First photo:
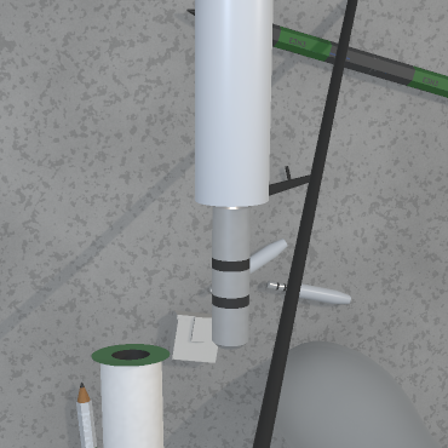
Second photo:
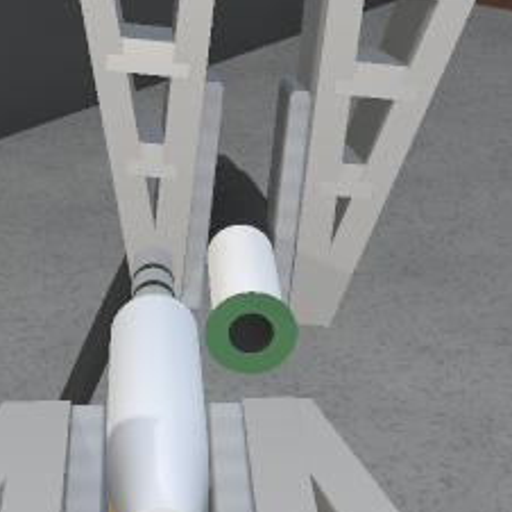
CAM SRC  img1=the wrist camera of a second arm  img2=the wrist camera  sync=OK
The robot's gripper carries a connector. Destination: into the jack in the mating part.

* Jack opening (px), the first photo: (130, 354)
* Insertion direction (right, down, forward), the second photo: [0.00, -0.33, 0.94]
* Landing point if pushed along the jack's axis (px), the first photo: (230, 374)
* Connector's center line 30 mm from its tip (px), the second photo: (156, 441)
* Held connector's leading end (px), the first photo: (230, 345)
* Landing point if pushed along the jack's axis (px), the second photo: (152, 247)
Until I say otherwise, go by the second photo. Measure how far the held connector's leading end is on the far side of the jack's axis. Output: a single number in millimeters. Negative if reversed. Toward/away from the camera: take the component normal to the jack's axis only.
-9
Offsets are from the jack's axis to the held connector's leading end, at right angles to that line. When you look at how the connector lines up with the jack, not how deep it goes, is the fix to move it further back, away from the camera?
Yes
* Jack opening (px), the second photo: (251, 333)
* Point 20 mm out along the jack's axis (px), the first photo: (124, 164)
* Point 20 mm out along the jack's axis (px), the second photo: (270, 468)
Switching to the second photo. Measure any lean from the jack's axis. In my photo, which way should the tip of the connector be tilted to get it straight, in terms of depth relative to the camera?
Toward the camera
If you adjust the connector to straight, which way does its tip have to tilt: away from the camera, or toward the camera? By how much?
Toward the camera, 5 degrees
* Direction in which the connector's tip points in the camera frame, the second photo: [0.00, -0.25, 0.97]
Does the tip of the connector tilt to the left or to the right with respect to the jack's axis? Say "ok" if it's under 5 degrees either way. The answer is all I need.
ok
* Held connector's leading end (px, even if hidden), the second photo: (152, 263)
